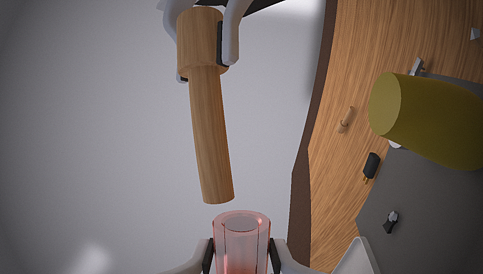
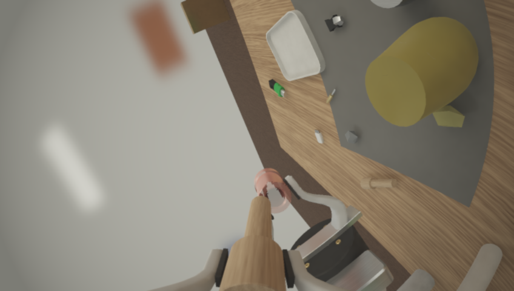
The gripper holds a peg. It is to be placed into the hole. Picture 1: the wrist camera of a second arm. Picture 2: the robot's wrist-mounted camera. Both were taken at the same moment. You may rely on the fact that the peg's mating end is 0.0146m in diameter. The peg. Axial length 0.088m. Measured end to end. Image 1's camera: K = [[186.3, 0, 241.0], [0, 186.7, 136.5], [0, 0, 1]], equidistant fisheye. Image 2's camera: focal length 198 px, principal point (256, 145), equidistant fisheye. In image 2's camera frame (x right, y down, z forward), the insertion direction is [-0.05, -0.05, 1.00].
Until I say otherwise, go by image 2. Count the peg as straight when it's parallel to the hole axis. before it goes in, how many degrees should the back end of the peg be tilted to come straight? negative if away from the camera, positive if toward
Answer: +2°

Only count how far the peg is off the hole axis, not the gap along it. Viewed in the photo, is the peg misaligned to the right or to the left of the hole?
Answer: Left
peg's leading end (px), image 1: (218, 198)
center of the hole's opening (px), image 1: (241, 221)
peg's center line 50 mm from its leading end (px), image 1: (205, 89)
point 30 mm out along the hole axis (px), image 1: (241, 154)
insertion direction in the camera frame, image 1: [0.00, 1.00, 0.03]
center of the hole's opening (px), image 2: (275, 198)
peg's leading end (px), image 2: (260, 205)
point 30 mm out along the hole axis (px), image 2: (281, 212)
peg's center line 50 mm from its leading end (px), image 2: (257, 245)
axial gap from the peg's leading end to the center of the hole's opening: 8.8 mm
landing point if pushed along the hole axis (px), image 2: (260, 201)
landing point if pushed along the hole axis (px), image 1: (219, 215)

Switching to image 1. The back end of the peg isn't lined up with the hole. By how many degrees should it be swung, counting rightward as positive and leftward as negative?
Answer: +7°
